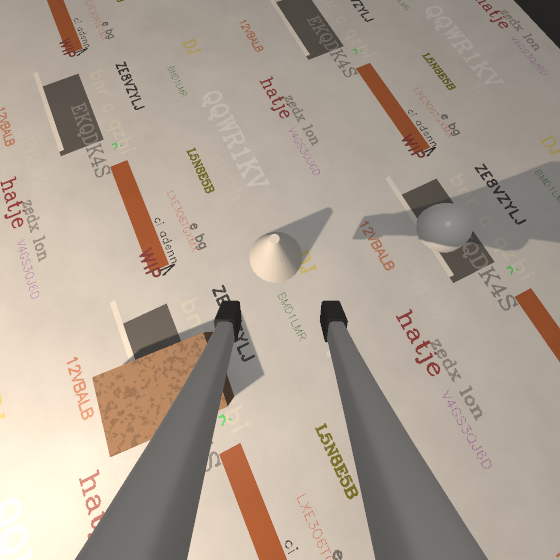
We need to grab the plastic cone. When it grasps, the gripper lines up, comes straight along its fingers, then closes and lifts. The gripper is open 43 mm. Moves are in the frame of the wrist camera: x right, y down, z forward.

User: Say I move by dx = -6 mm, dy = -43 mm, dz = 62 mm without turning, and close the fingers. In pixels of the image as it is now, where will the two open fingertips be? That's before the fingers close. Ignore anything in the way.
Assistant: (246, 247) and (299, 247)

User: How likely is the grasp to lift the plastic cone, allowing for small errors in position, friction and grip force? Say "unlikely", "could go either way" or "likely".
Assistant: could go either way
